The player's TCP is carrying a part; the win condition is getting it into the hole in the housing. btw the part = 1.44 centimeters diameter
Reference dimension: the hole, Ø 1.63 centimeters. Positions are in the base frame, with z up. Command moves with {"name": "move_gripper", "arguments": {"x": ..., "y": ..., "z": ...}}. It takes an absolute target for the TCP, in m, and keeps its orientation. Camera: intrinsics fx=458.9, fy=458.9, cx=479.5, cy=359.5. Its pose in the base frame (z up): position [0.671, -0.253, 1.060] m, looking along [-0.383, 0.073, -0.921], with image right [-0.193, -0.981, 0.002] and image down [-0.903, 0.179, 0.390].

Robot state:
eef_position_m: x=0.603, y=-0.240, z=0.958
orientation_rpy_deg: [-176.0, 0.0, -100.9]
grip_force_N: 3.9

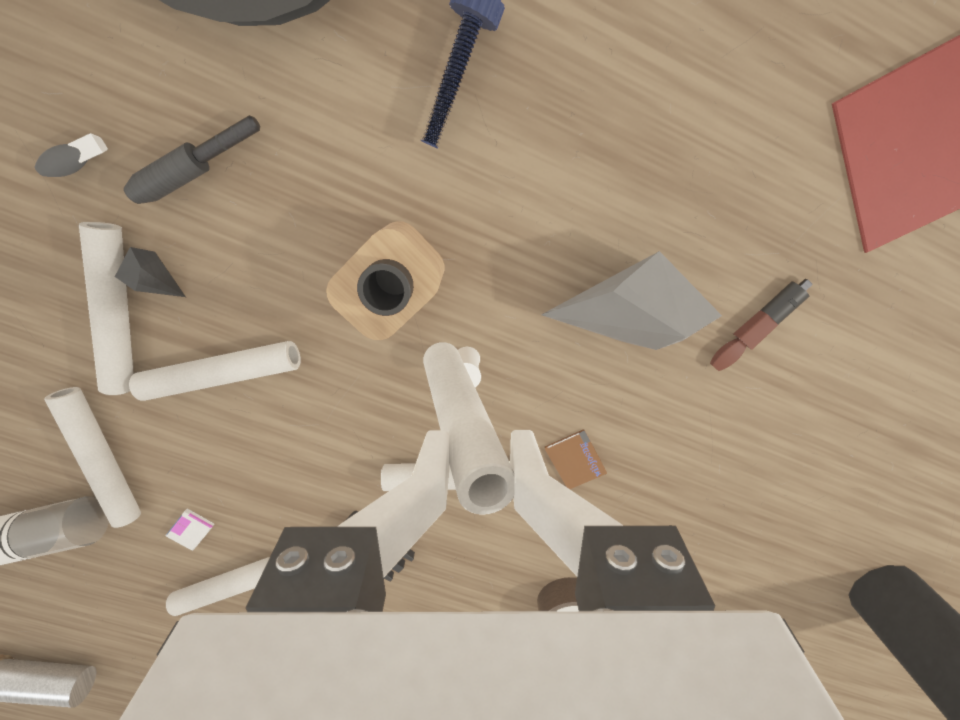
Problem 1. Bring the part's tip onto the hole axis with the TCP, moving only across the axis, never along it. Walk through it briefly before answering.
Now at x=0.603, y=-0.240, z=0.958
Move by x=0.028, y=0.018, z=0.000
x: 0.603 + 0.028 = 0.631
y: -0.240 + 0.018 = -0.222
z: 0.958 + 0.000 = 0.958
Answer: {"name": "move_gripper", "arguments": {"x": 0.631, "y": -0.222, "z": 0.958}}
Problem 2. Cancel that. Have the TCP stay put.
{"name": "move_gripper", "arguments": {"x": 0.603, "y": -0.240, "z": 0.958}}
